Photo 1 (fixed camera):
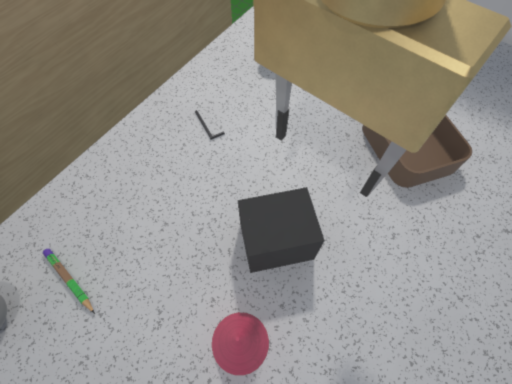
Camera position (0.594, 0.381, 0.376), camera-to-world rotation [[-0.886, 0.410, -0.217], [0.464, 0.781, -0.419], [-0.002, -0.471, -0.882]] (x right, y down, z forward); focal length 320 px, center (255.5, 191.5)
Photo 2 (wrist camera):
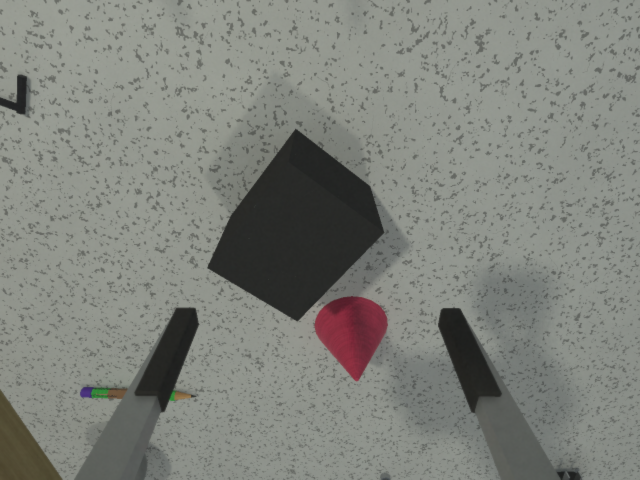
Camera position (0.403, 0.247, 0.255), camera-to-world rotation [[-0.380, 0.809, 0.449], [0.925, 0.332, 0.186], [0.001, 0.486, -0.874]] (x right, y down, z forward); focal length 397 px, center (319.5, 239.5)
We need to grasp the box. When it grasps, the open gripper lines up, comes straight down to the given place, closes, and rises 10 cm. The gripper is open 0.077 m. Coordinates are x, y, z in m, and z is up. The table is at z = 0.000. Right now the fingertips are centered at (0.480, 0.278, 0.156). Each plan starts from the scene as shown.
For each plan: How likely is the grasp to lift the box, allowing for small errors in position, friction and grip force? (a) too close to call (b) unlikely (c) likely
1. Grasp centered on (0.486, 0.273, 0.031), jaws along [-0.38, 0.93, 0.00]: b
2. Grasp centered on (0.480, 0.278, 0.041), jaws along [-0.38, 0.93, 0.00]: b
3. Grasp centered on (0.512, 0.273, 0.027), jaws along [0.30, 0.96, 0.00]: c
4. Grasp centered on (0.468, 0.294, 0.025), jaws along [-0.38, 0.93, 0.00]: b
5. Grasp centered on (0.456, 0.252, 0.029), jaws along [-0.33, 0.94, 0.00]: b
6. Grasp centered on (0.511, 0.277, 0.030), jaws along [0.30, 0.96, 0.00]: c
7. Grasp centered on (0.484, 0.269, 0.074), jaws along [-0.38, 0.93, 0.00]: b
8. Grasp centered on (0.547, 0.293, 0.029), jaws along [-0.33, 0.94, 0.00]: b
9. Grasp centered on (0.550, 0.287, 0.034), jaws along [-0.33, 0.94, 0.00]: b
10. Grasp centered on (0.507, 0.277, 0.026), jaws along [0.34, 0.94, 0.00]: c
